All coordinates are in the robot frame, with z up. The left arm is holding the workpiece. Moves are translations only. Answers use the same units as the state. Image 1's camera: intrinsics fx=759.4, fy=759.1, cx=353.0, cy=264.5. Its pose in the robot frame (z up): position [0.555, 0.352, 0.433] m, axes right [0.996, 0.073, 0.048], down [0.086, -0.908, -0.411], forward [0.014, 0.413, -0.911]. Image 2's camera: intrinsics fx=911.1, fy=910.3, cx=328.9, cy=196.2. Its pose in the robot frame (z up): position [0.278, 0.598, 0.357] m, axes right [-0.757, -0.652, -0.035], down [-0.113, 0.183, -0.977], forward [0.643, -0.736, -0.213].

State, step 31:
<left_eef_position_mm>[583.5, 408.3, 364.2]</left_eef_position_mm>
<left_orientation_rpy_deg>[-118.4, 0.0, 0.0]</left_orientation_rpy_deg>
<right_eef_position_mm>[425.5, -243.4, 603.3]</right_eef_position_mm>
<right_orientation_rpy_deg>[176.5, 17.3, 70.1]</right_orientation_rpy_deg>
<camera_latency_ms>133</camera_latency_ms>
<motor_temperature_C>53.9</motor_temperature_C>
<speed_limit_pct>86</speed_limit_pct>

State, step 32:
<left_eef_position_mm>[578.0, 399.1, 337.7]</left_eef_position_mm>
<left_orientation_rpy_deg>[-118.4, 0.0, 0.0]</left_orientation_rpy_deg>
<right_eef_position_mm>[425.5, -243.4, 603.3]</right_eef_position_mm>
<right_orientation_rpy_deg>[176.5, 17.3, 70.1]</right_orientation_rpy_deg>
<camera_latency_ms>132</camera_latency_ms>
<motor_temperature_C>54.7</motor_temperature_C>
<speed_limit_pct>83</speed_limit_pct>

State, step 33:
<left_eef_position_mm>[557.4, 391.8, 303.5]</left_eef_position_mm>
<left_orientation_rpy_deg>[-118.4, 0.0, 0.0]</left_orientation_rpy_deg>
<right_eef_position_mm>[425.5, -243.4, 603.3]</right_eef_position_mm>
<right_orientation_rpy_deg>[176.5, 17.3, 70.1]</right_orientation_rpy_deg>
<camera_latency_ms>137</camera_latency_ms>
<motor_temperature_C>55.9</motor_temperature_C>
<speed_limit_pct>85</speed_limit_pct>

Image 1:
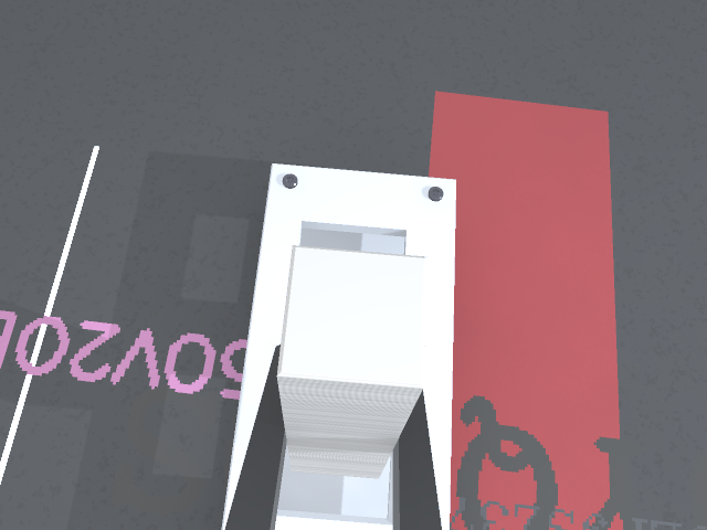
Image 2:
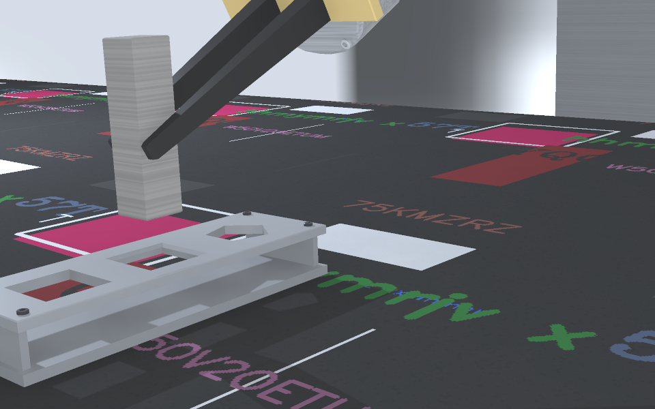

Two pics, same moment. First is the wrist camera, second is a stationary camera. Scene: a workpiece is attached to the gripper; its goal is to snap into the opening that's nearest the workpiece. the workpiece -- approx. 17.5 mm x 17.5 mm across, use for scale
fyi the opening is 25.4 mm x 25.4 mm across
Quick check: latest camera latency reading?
137 ms

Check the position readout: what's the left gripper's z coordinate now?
303.5

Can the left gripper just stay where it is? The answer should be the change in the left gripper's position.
[0.0, 0.0, 0.0]
